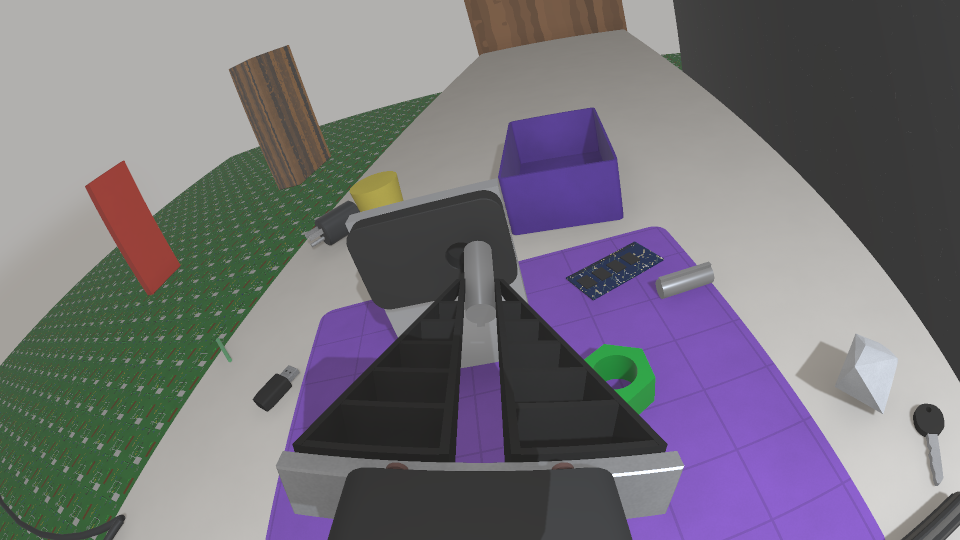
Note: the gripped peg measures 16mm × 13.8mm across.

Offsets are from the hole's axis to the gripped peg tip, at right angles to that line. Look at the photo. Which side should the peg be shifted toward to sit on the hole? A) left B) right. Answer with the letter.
A
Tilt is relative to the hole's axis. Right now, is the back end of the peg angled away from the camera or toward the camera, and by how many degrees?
Away from the camera, 11 degrees
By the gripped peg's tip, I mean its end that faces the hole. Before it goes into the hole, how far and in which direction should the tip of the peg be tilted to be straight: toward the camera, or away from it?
11° away from the camera
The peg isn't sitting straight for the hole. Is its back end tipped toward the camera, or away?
Away
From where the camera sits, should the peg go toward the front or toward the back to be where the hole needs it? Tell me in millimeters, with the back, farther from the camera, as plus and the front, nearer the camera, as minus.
+5 mm
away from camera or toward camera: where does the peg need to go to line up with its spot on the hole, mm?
away from camera, 5 mm
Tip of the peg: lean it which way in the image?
Right
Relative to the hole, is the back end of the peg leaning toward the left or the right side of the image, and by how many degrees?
Toward the right side, 3 degrees
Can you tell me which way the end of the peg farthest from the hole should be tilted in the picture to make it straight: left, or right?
Left
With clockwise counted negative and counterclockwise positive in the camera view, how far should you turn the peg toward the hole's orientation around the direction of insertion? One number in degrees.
+14°
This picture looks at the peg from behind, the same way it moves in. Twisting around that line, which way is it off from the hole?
Clockwise.
